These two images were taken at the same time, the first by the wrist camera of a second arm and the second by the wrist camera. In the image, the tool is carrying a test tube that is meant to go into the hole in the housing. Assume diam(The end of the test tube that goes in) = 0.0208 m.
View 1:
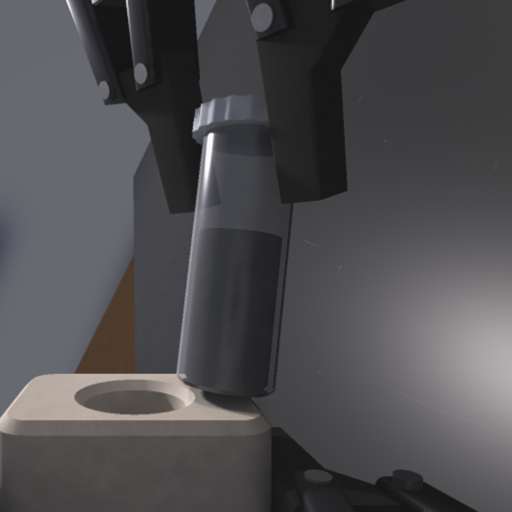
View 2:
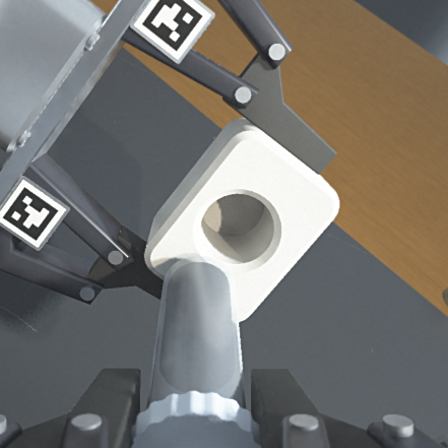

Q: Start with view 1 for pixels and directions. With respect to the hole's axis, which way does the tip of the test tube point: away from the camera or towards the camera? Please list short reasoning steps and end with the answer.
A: If it were straight, the test tube would be seen about 75° from end-on
It's seen about 81° from end-on
Its back end leans 81 - 75 = 6° away from the camera, so its tip points towards the camera
Final answer: towards

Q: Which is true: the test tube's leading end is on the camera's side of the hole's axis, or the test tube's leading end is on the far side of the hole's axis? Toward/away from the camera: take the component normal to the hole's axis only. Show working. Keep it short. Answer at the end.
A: View 1: tip at [224, 386], hole at [134, 395]
View 2: tip at [199, 284], hole at [237, 231]
Let g be the gap along the axis, d the offset away from view 1's camera, and s the offset to the right in view 1
s ≈ 19.0 mm
In view 1 it looks 1.7 mm out along the axis: 0.96 g + 0.28 d - 0.02 s = 1.7
In view 2 it looks 12.9 mm out along the axis: 0.34 g + 0.76 d + 0.55 s = 12.9
Solving: g = 1.4 mm, d = 2.6 mm
Final answer: far side
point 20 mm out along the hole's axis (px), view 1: [134, 300]
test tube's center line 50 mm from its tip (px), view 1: [248, 158]
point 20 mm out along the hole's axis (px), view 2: [242, 259]
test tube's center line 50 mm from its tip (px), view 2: [196, 425]
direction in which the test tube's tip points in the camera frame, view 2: [0.00, -0.37, 0.93]
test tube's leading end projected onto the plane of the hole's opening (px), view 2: [199, 282]
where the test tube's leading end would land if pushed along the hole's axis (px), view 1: [224, 393]
